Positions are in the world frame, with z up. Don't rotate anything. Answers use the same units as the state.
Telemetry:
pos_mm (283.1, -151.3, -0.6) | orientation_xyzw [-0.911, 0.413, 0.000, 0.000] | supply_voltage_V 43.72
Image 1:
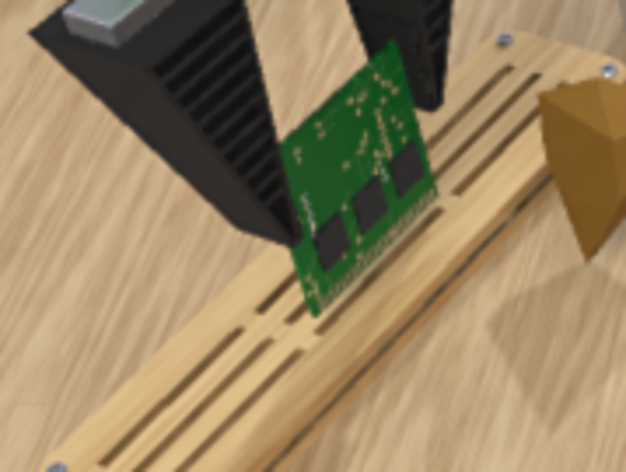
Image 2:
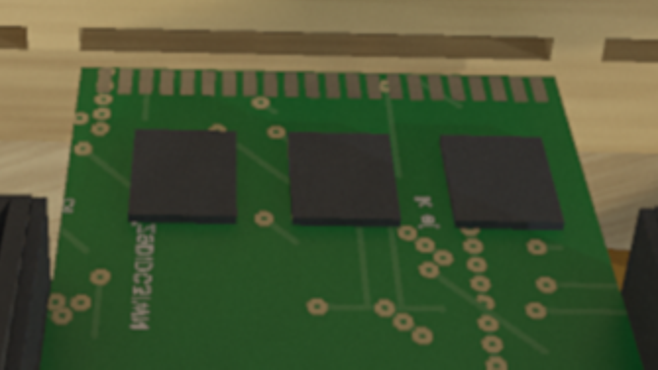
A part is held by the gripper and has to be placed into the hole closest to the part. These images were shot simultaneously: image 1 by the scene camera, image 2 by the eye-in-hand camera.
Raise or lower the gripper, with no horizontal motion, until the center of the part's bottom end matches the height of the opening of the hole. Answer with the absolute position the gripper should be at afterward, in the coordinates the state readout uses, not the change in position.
(283.1, -151.3, -5.3)
